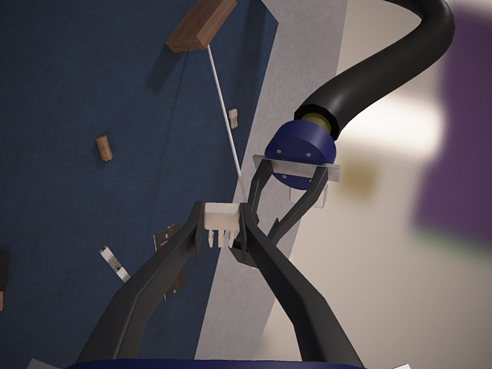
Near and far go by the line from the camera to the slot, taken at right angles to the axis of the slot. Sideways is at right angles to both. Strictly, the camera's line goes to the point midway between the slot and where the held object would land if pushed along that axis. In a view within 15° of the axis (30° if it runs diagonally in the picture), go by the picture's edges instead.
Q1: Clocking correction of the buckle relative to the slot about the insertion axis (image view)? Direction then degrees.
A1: CW 29 deg
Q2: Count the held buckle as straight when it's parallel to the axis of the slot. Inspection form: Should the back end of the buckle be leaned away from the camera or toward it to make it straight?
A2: The back end should be leaned 12° away from the camera.
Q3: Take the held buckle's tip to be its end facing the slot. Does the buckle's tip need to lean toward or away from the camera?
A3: It needs to lean toward the camera.
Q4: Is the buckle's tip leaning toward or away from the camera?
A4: It's leaning away from the camera.
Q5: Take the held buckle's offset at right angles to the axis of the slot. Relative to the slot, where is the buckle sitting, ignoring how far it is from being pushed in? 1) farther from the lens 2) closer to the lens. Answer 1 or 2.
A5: 2
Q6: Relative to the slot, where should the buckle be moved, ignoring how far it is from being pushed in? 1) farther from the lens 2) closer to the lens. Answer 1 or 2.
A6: 1
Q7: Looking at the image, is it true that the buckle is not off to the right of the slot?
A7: Yes
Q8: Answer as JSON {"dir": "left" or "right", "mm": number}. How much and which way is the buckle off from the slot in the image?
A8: {"dir": "left", "mm": 12.2}
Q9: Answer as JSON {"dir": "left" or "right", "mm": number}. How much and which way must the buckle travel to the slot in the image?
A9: {"dir": "right", "mm": 12.2}
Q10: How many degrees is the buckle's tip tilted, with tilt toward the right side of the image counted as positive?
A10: -17°
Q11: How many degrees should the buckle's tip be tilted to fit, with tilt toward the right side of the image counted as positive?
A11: 17°
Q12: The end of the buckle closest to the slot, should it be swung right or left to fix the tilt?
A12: It should be swung right.
